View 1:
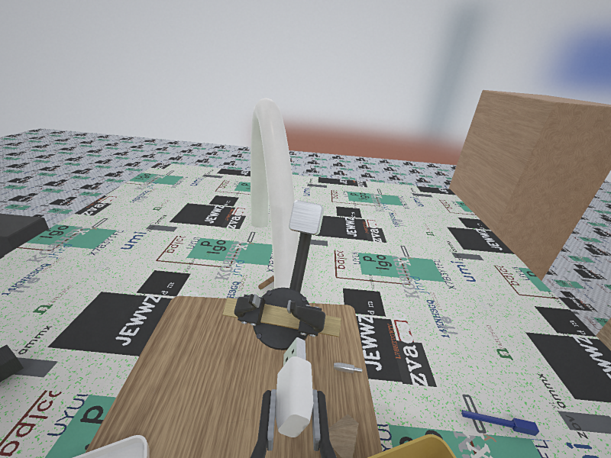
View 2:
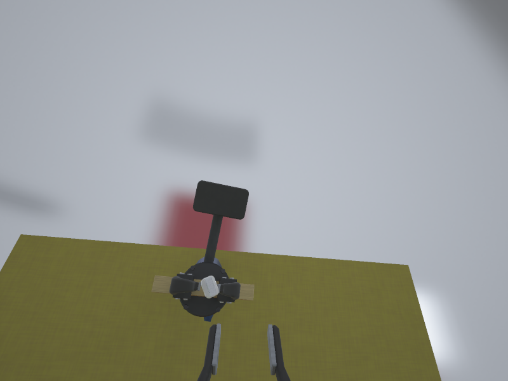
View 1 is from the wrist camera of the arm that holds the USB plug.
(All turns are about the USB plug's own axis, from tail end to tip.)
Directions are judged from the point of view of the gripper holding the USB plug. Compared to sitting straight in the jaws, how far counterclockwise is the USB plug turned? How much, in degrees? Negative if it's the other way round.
-28
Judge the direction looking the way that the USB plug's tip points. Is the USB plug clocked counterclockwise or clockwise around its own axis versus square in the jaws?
Clockwise
